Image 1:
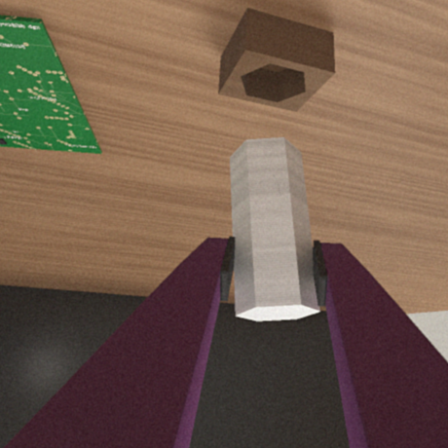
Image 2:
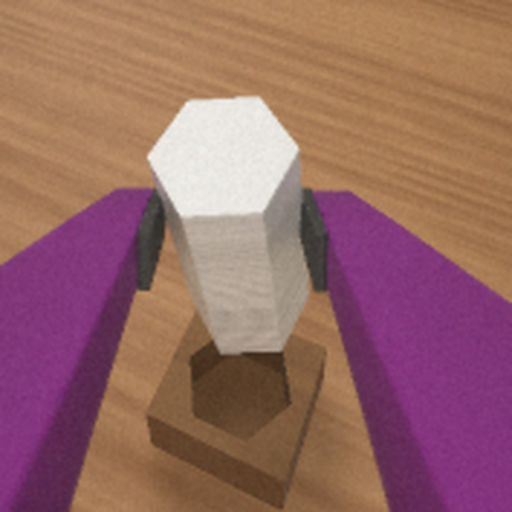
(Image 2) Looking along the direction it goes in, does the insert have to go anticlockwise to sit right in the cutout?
No
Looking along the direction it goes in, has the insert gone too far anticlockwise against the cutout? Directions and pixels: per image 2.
Yes
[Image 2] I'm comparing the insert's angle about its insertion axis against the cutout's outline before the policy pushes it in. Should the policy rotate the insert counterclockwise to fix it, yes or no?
No.
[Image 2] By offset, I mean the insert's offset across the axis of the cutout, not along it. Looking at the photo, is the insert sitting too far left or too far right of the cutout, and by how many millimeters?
Too far right, 2 mm
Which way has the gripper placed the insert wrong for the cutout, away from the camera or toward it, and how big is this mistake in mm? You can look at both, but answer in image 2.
Away from the camera, 5 mm.
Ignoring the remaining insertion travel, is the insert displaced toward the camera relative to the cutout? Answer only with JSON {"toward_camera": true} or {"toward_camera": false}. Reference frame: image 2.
{"toward_camera": false}
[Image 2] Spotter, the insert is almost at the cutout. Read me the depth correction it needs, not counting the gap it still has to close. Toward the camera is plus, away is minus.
+5 mm
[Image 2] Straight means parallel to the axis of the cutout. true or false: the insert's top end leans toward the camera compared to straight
true
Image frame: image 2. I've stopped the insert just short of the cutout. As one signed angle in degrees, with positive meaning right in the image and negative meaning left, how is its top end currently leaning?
-5°
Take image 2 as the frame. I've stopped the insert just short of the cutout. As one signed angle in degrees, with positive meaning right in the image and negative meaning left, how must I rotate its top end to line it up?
5°
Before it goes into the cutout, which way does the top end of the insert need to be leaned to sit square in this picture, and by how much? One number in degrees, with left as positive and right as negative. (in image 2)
-5°
